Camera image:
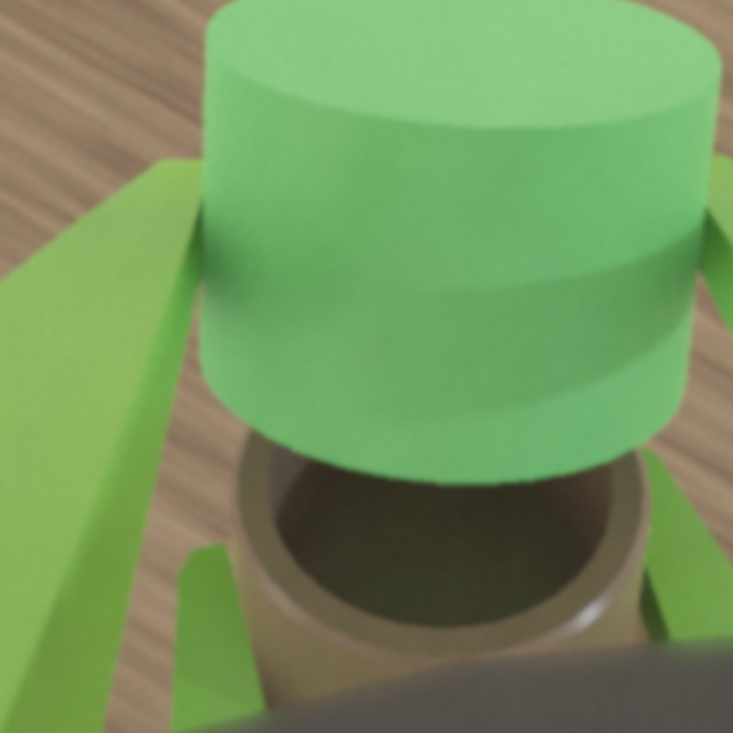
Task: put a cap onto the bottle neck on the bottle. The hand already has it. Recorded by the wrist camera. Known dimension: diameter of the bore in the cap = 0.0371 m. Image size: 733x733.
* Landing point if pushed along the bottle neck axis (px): (439, 415)
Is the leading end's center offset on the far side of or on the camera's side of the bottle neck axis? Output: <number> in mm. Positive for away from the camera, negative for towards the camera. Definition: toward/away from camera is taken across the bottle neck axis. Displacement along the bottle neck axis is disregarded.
6.8
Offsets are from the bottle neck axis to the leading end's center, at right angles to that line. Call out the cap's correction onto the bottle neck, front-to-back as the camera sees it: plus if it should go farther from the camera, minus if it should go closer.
-6.8 mm
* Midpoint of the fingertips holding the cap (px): (443, 183)
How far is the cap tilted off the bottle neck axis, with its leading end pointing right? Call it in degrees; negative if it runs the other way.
-2
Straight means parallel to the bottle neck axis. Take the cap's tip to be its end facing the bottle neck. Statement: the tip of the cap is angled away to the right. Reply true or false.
false
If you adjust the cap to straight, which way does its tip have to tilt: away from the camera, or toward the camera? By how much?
Away from the camera, 20 degrees
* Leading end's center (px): (441, 355)
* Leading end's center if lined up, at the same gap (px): (442, 418)
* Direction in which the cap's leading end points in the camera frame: [-0.06, 0.95, 0.30]
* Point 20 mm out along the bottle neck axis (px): (445, 309)
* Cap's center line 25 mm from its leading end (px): (460, 74)
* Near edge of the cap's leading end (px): (440, 484)
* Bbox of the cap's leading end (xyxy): [200, 255, 682, 484]
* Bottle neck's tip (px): (440, 478)
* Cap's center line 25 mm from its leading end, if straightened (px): (448, 127)
